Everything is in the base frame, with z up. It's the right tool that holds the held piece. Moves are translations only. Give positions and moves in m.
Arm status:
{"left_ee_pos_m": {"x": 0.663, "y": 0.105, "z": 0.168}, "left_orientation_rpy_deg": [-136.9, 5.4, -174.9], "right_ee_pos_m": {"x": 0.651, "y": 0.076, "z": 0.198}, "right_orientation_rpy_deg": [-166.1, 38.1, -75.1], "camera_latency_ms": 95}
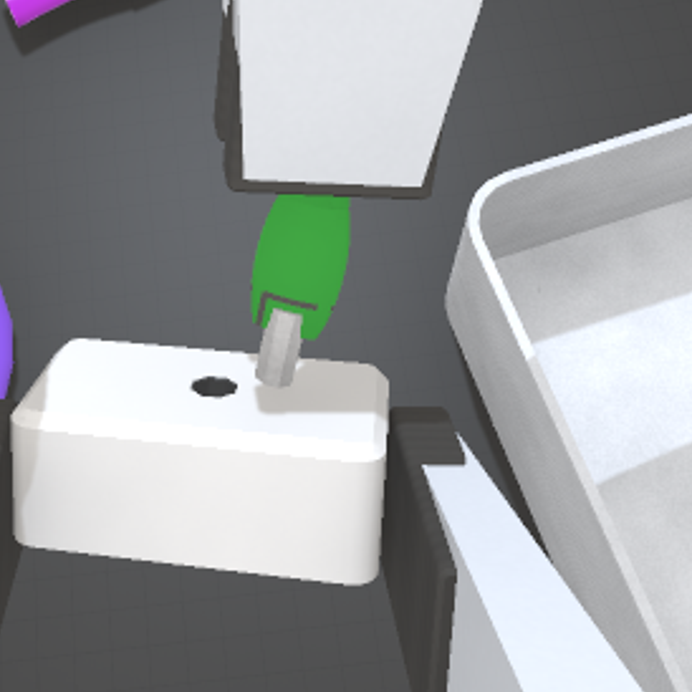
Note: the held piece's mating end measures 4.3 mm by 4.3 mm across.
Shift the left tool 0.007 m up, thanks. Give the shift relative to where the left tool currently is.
{"x": 0.000, "y": 0.000, "z": 0.007}
